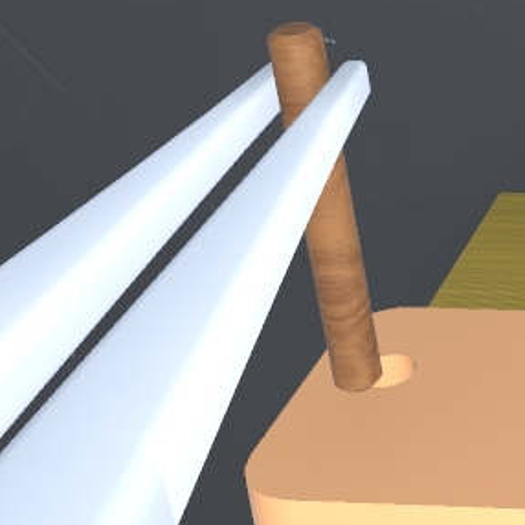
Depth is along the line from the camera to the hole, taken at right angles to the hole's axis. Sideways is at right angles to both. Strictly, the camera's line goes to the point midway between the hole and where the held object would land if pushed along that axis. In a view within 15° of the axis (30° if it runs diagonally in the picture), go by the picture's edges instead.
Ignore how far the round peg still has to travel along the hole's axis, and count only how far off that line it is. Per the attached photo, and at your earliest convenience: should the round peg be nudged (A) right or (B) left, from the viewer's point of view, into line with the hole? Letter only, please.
A
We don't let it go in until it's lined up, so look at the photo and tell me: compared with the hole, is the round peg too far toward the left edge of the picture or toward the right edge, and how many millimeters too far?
Toward the left edge, 3 mm
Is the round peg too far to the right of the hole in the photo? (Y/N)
N
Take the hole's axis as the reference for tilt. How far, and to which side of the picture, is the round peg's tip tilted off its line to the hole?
2° to the right
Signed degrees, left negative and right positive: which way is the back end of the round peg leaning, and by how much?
-2°
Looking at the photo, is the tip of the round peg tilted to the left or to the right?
To the right.
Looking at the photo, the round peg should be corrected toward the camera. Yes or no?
No
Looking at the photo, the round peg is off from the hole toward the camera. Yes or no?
Yes
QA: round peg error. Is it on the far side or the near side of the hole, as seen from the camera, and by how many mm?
Near side, 7 mm
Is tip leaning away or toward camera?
away
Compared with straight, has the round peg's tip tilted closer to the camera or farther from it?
Farther from the camera.
